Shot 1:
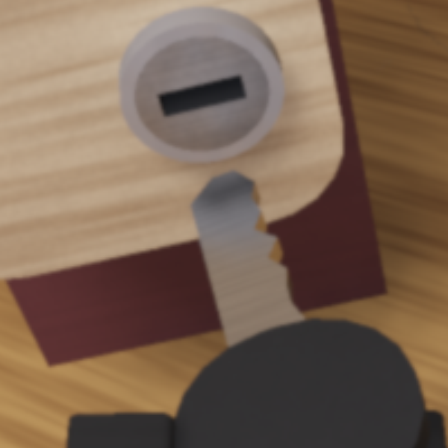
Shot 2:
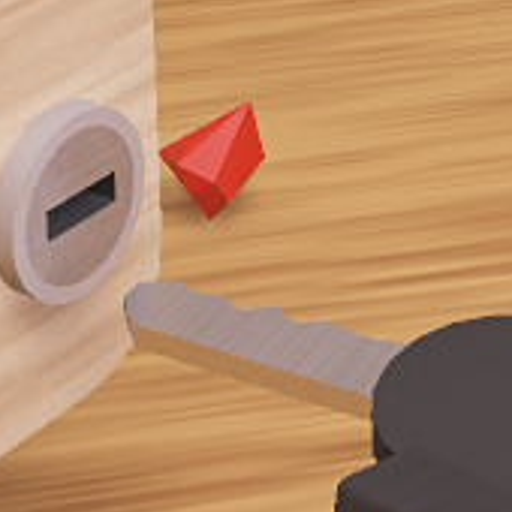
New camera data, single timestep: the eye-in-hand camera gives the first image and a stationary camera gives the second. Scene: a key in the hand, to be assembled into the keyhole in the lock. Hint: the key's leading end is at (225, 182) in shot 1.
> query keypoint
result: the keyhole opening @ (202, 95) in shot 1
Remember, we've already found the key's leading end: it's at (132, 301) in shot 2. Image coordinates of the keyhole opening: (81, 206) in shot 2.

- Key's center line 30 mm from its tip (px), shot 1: (282, 373)
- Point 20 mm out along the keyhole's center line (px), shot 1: (214, 218)
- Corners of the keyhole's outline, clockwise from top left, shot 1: (157, 94), (240, 74), (247, 97), (164, 117)
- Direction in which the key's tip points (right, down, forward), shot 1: [-0.19, -0.77, 0.61]
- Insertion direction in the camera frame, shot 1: [-0.08, -0.79, 0.60]
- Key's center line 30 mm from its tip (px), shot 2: (440, 394)
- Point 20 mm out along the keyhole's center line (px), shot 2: (264, 273)
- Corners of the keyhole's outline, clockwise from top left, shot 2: (45, 211), (114, 170), (115, 200), (47, 243)
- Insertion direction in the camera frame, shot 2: [-0.78, -0.22, 0.58]
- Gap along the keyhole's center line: 5.1 mm
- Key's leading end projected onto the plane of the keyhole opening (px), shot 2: (88, 284)
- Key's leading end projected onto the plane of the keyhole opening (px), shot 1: (222, 153)
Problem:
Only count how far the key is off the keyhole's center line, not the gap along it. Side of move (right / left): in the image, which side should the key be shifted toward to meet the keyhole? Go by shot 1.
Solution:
Left
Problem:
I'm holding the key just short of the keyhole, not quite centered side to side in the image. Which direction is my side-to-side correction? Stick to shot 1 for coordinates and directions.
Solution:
Leftward.
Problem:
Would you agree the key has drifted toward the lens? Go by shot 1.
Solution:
No
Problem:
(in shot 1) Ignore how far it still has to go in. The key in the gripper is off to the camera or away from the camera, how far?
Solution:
Away from the camera, 8.0 mm.
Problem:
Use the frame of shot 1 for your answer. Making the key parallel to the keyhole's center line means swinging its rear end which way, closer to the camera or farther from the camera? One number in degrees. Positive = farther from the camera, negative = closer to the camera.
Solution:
+1
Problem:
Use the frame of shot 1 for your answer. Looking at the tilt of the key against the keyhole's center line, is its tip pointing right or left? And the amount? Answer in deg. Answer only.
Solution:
Left, 7°
